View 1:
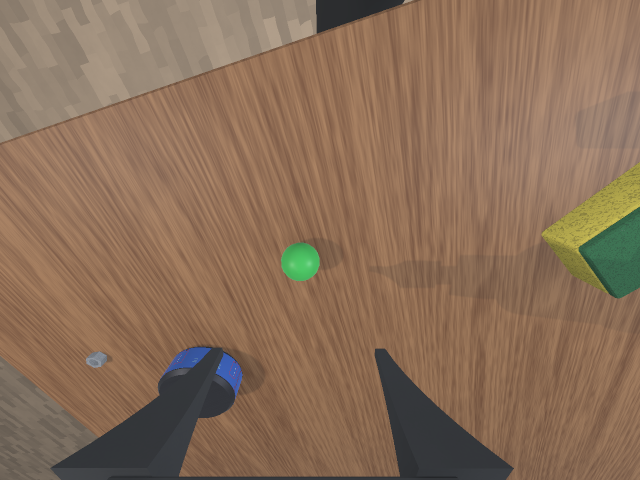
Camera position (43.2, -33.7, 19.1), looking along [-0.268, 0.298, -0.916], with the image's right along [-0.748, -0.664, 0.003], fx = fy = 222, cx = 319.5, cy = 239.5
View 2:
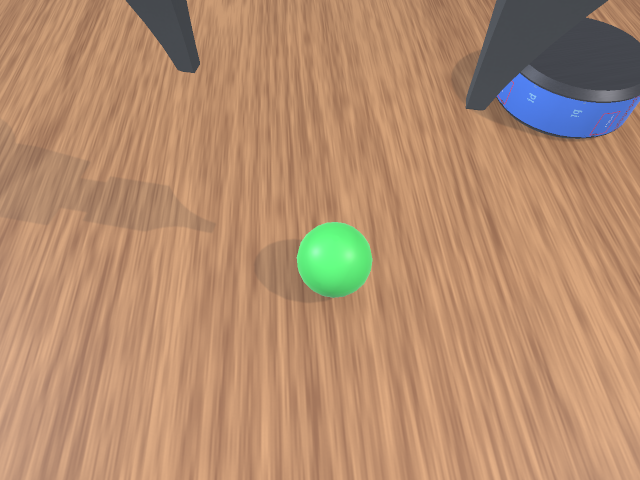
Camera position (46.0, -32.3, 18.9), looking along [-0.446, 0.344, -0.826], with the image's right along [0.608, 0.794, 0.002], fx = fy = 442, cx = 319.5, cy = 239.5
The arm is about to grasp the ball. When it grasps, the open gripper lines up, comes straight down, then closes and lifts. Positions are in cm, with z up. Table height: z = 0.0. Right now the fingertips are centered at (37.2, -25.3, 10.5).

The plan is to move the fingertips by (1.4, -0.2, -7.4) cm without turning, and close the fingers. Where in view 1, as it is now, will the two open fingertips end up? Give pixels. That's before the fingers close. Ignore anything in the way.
(245, 263) and (344, 264)

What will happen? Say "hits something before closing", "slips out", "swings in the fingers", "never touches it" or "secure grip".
slips out
